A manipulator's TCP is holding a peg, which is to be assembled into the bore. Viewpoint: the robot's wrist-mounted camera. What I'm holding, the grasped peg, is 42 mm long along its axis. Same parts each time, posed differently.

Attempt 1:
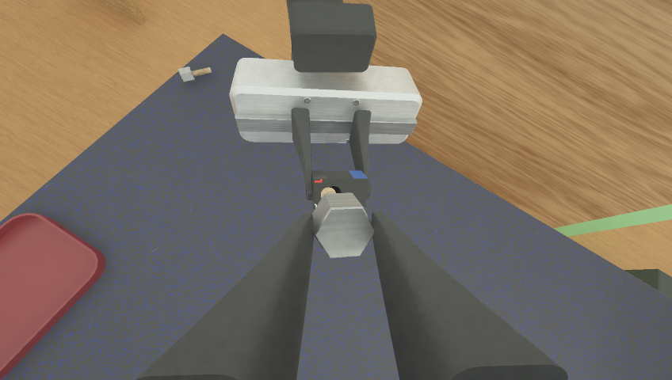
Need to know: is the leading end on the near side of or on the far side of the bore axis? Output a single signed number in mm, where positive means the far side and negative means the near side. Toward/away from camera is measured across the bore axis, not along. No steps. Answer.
-8

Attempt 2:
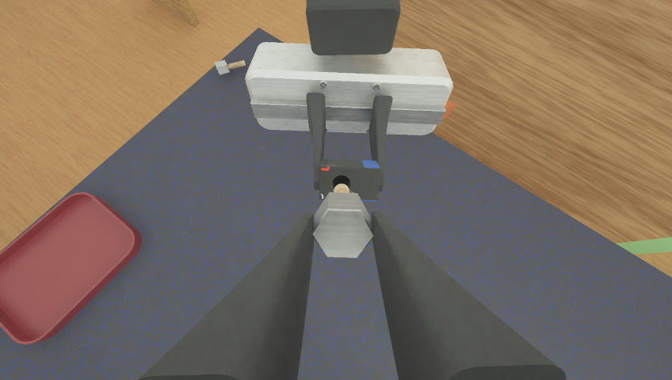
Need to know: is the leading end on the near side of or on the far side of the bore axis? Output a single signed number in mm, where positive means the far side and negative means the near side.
0

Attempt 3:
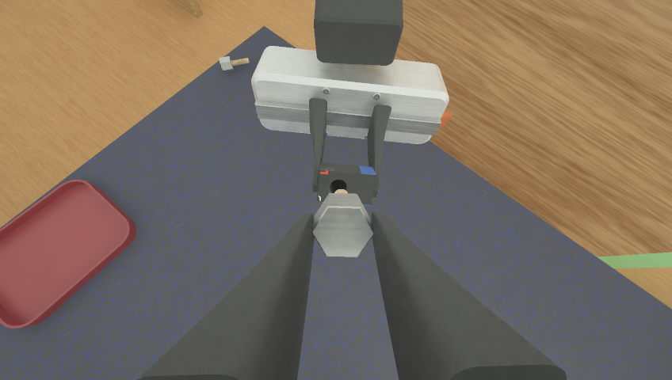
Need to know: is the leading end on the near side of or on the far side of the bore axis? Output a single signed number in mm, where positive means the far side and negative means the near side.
-1

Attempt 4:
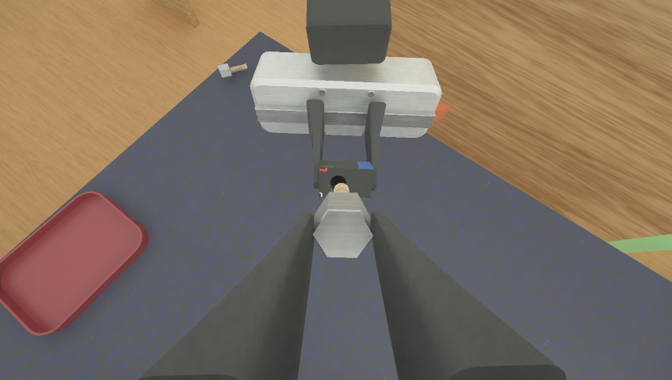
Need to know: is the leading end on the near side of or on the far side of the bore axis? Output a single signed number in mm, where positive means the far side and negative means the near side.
-4

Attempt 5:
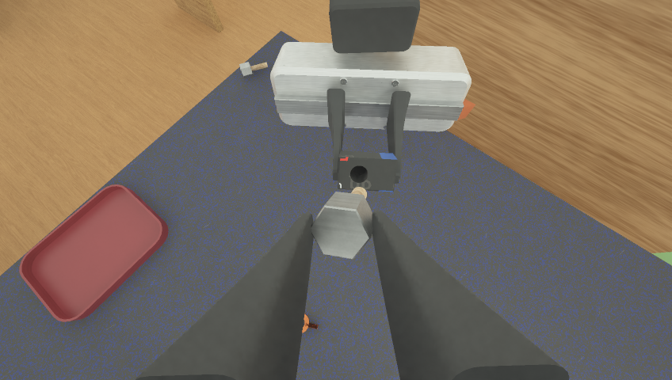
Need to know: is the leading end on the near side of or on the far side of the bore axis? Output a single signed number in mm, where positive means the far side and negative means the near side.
5

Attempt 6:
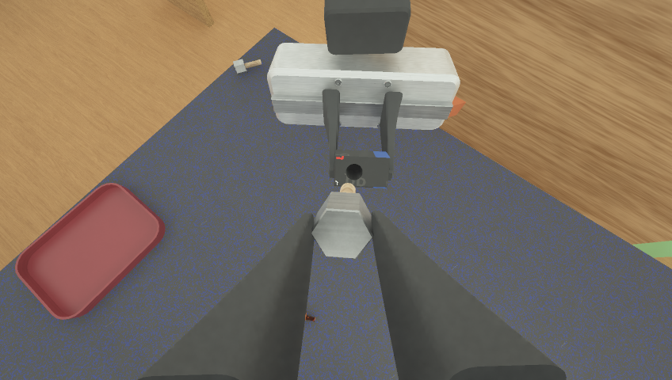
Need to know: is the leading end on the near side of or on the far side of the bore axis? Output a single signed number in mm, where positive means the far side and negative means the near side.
2

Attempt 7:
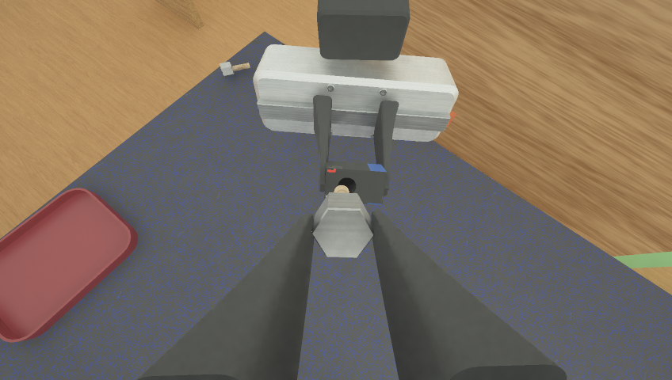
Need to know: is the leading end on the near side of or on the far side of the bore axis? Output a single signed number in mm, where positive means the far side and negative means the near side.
0
